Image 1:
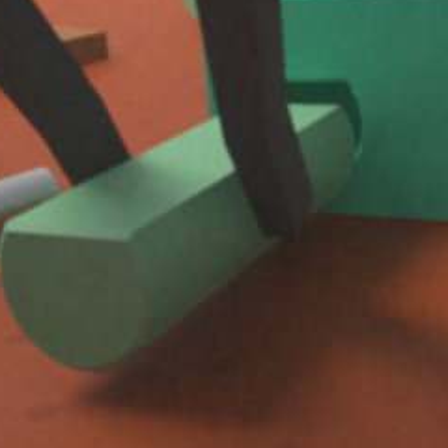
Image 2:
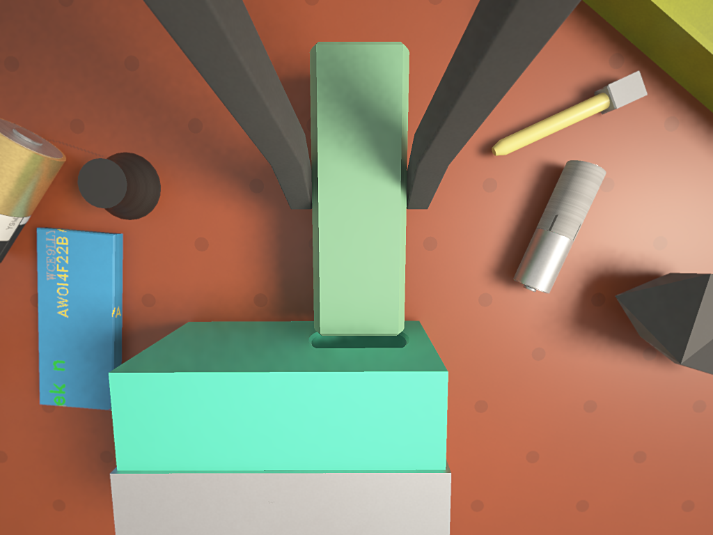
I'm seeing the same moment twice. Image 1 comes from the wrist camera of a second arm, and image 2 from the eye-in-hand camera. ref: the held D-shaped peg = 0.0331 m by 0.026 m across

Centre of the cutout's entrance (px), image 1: (296, 120)
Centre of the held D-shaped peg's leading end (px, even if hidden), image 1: (295, 140)
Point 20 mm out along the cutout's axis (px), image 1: (262, 142)
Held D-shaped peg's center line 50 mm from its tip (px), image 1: (198, 201)
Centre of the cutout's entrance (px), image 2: (359, 338)
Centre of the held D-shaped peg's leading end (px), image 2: (359, 328)
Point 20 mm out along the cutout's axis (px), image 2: (358, 283)
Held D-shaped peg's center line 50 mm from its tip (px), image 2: (359, 191)
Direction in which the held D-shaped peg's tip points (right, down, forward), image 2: [0.00, 0.99, 0.15]
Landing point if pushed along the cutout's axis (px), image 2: (359, 334)
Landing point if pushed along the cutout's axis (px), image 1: (298, 138)
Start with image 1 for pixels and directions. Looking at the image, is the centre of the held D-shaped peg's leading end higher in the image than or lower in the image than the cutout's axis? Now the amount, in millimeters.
Lower, 4.7 mm
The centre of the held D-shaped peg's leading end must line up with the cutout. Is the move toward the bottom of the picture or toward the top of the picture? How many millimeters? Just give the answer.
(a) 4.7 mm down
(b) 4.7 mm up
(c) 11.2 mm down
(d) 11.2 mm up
b
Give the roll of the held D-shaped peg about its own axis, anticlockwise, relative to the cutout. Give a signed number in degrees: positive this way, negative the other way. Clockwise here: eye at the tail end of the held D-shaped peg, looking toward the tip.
0
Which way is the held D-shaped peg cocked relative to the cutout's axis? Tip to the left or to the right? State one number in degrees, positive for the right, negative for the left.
0
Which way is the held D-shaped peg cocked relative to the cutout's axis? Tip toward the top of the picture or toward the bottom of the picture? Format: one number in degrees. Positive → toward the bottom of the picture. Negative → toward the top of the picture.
1
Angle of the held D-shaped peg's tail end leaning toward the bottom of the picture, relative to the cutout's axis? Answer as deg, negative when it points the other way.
-1
